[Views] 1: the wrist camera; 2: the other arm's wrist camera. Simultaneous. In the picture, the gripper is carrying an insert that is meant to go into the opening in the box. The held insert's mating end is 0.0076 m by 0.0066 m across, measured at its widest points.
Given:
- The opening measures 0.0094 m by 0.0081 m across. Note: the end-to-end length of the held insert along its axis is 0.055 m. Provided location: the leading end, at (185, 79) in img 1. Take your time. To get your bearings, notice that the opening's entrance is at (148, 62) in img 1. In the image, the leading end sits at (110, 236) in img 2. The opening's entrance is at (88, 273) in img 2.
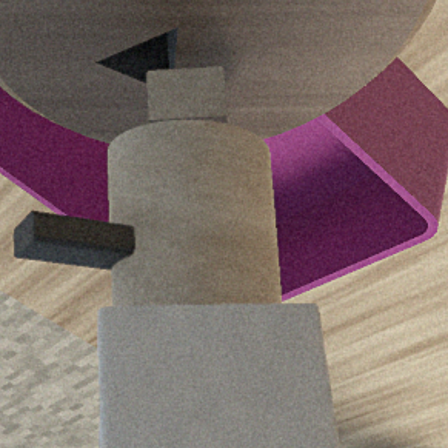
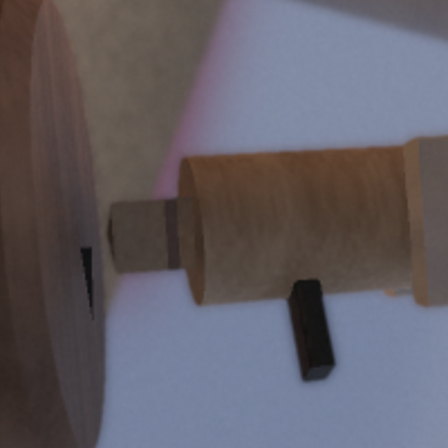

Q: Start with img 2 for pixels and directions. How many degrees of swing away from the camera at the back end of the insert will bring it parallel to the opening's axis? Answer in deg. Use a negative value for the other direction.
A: -12
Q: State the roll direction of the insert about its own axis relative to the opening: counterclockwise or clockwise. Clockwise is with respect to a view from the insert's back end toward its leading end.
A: Clockwise
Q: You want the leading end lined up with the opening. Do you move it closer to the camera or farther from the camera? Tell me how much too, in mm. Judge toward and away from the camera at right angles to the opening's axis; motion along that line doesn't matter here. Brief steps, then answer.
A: Img 2: leading end at (110, 236), opening at (88, 273)
Img 1: leading end at (185, 79), opening at (148, 62)
Let g be the gap along the axis, d the offset away from img 2's camera, and s the offset downward in img 2
s ≈ -3.6 mm
In img 2 it looks 2.4 mm out along the axis: 0.99 g + 0.12 d = 2.4
In img 1 it looks 1.9 mm out along the axis: 0.73 g + 0.68 d - 0.07 s = 1.9
Solving: g = 2.4 mm, d = -0.2 mm
=> Farther, 0.2 mm
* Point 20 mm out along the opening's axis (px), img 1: (160, 229)
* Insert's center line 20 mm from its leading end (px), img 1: (195, 269)
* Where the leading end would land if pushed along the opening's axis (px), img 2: (85, 238)
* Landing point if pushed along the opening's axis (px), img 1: (183, 60)
